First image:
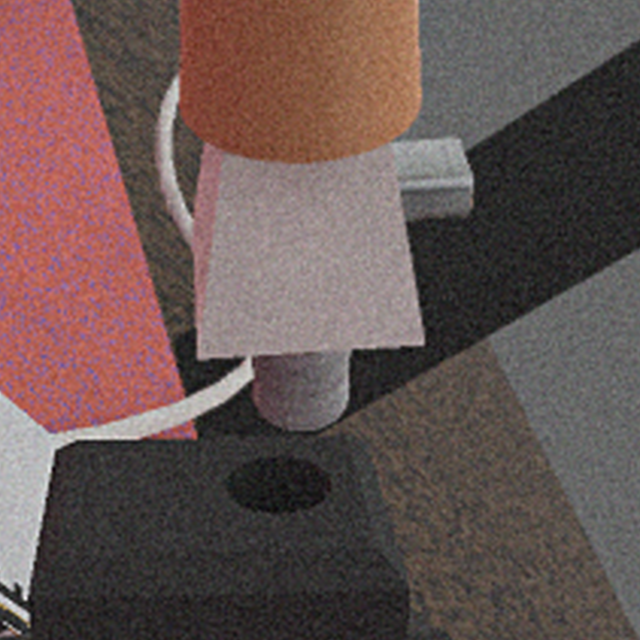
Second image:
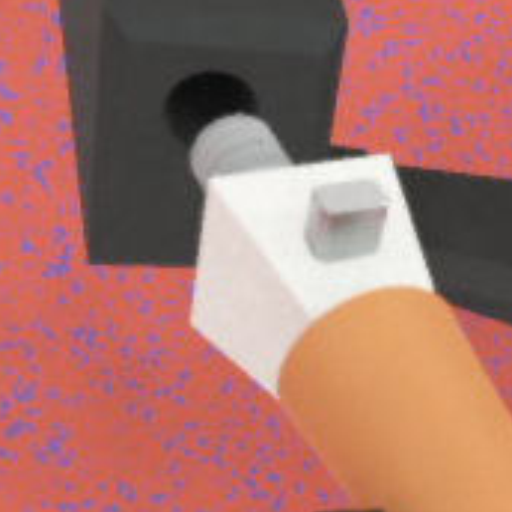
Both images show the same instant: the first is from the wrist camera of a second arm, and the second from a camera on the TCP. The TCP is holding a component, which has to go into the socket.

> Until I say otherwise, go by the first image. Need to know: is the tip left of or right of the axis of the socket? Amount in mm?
1.7 mm right
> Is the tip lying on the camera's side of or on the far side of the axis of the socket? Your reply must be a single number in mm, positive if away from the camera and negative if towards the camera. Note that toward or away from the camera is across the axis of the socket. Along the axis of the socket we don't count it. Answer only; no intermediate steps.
-0.3
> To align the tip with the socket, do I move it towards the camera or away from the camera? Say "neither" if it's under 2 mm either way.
neither
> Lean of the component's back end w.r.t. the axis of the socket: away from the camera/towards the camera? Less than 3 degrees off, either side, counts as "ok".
Towards
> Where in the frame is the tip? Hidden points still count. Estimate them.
[300, 398]
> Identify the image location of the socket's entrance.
[276, 482]
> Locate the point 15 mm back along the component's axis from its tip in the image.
[299, 233]
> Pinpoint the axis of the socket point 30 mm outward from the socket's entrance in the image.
[281, 90]
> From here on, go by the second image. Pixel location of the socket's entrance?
[212, 113]
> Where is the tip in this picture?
[230, 148]
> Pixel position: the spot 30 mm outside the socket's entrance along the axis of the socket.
[258, 350]
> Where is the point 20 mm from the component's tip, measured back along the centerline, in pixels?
[337, 314]
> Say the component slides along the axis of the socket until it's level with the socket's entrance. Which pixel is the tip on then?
[219, 96]
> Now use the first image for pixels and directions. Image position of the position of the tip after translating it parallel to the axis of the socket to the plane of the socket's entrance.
[299, 485]
